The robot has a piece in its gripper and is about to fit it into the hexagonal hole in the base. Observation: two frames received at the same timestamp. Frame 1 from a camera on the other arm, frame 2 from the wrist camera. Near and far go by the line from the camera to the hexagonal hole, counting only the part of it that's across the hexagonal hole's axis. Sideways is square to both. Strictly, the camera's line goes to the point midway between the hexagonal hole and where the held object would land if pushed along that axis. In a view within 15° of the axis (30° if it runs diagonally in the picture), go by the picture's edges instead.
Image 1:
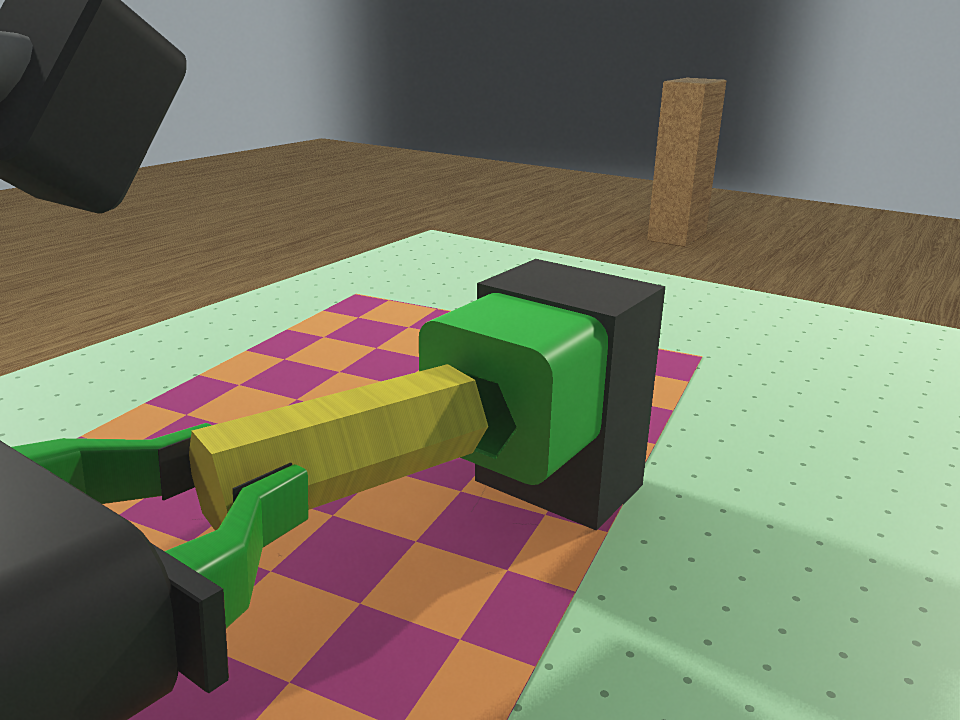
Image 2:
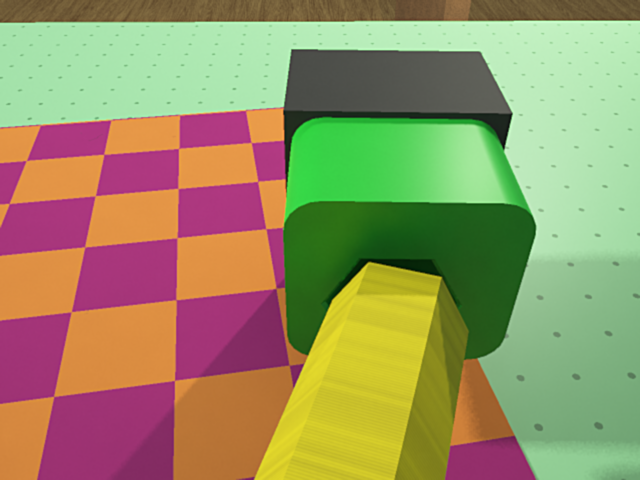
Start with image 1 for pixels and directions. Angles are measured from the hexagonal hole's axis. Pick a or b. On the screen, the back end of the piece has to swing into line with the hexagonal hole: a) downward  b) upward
a
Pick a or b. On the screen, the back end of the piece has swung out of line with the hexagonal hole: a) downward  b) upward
b
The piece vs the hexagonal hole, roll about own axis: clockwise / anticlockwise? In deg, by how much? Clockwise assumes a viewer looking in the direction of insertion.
0 degrees
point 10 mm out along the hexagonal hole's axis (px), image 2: (394, 334)
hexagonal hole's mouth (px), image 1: (476, 414)
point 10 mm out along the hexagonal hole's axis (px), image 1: (459, 425)
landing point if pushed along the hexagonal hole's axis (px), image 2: (395, 285)
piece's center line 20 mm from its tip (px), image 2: (379, 378)
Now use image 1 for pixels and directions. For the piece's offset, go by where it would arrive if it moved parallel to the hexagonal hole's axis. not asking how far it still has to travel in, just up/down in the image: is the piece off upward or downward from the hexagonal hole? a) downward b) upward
b
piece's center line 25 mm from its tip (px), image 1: (399, 426)
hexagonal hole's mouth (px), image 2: (391, 305)
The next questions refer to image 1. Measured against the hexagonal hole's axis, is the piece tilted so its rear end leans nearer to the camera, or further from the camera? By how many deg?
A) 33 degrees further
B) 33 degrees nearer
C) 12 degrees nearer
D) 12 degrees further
D
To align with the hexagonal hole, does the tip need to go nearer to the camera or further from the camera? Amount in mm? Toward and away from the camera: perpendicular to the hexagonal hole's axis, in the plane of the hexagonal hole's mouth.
4.8 mm further
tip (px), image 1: (460, 408)
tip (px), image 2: (398, 315)
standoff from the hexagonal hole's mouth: 10.2 mm
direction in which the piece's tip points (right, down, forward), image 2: [0.30, -0.58, 0.76]
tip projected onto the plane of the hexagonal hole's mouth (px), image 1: (477, 398)
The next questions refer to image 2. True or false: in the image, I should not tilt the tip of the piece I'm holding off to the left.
False
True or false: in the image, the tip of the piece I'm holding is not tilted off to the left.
True
